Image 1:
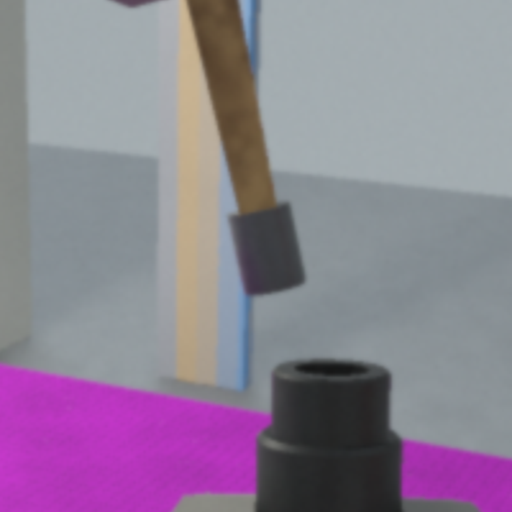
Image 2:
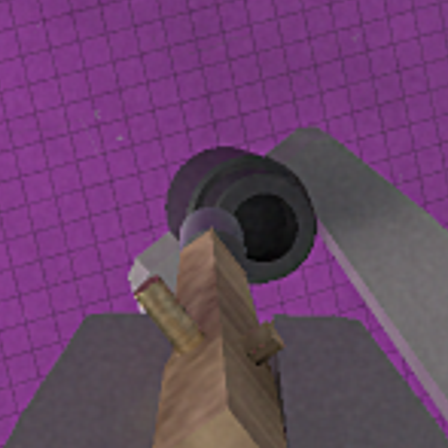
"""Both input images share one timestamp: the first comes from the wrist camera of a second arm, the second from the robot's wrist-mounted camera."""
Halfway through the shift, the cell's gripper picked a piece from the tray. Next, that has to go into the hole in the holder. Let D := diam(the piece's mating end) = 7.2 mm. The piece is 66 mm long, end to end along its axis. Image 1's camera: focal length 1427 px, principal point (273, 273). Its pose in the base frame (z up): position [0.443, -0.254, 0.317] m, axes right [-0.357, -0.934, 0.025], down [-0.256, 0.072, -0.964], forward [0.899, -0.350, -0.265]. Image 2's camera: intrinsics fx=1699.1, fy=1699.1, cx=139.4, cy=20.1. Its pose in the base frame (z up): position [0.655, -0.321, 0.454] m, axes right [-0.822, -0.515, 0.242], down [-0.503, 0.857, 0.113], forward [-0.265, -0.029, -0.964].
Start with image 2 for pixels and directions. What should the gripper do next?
Swing the piece's rear end 10° right and 9° toward the top of the picture, pivoting on its tip. Move the piece 8 mm right. Then slide it straight in.
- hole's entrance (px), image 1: (331, 368)
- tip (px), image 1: (275, 288)
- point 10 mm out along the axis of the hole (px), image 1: (334, 277)
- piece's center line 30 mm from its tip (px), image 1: (217, 19)
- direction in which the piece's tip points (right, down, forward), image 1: [0.21, 0.97, 0.14]
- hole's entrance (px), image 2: (264, 228)
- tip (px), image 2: (210, 237)
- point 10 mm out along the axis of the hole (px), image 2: (284, 238)
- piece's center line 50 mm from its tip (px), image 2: (224, 408)
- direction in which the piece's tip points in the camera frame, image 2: [0.02, -0.16, 0.99]
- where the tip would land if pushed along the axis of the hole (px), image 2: (197, 228)
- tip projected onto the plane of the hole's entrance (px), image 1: (274, 359)

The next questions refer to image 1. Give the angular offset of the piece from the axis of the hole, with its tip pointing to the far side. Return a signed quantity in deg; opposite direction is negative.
2

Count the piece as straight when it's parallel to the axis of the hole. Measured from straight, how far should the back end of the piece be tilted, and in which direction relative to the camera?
2°, away from the camera

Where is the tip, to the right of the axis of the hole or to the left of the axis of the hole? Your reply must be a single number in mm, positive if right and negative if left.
-6
